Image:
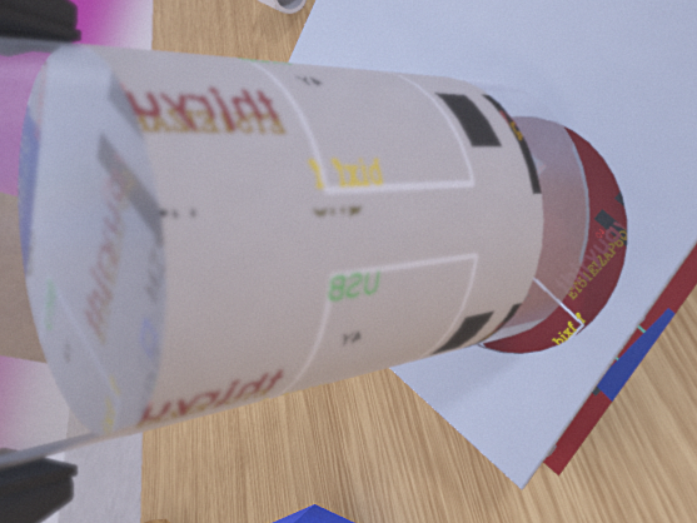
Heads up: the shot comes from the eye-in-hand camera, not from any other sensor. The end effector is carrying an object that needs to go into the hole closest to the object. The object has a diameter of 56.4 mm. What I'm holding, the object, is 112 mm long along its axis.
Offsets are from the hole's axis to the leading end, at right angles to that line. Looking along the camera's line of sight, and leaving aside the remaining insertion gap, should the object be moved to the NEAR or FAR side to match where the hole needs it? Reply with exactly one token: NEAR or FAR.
FAR
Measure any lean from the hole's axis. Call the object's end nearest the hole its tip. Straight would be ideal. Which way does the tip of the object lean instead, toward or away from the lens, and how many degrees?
Toward the lens, 13°
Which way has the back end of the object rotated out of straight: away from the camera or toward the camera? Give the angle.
Away from the camera, 13°
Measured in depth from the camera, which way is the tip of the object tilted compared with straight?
Toward the camera
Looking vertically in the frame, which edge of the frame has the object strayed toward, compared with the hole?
The top edge
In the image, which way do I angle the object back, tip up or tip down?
Tip down
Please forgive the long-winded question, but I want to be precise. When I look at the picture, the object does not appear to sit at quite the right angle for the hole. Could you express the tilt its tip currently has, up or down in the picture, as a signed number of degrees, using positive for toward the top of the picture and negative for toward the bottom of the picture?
+7°
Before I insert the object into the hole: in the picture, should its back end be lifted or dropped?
Lifted
